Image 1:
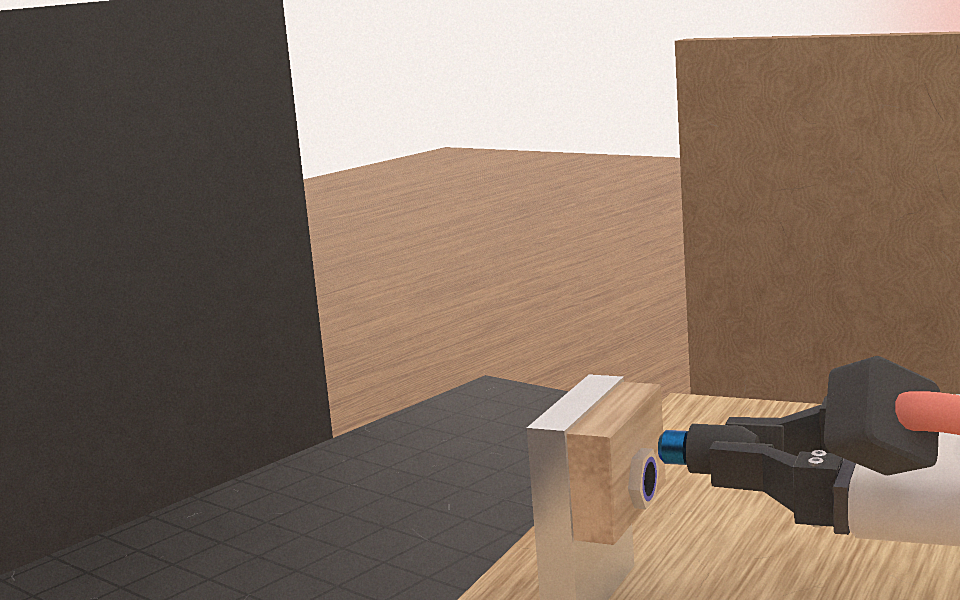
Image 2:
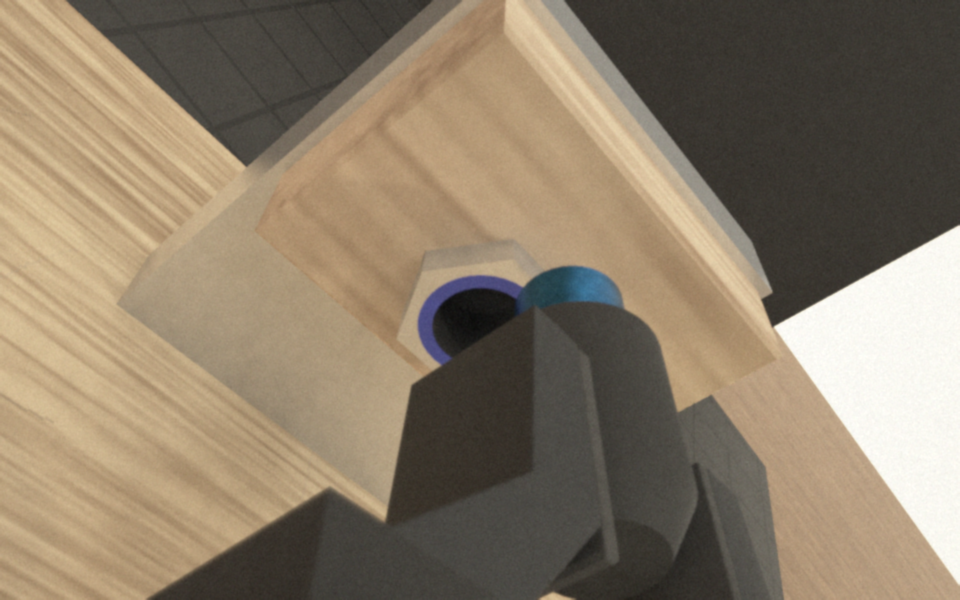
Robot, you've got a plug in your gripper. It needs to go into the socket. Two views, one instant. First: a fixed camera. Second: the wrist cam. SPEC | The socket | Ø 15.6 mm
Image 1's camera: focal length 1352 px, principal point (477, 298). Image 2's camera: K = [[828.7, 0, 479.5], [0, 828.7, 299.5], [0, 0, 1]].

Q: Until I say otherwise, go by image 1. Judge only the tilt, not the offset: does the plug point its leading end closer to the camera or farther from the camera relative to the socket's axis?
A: closer
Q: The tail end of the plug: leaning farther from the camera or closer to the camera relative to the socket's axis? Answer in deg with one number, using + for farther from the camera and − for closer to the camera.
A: 3
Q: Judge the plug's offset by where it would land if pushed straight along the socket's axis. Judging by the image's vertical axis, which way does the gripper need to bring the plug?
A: Down
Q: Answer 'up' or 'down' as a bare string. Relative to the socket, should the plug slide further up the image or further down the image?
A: down
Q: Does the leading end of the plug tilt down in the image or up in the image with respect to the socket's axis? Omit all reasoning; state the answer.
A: down
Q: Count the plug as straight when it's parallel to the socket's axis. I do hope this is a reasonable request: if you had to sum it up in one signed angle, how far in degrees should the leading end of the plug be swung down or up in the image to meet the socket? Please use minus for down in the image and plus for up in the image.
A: +2°
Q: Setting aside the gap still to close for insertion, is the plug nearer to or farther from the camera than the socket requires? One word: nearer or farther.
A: nearer
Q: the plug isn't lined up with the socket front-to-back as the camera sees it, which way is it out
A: forward, toward the camera
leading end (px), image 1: (660, 446)
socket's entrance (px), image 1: (649, 479)
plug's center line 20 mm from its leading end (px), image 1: (705, 449)
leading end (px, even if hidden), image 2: (567, 299)
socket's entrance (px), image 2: (482, 328)
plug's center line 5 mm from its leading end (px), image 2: (570, 322)
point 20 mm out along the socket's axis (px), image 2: (476, 420)
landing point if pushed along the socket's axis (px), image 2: (565, 275)
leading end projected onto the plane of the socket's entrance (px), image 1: (647, 445)
